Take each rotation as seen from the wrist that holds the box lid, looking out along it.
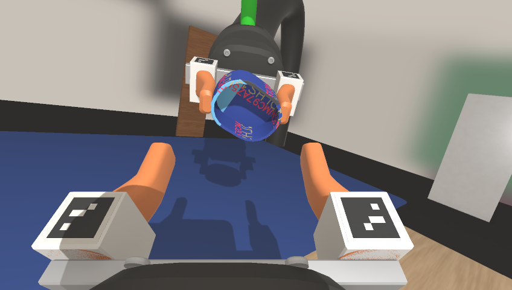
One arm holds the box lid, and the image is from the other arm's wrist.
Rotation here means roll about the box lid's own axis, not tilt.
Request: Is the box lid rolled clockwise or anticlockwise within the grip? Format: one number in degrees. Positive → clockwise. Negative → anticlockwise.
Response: -27
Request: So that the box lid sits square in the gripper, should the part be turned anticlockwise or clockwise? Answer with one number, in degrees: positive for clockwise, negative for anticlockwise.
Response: 27
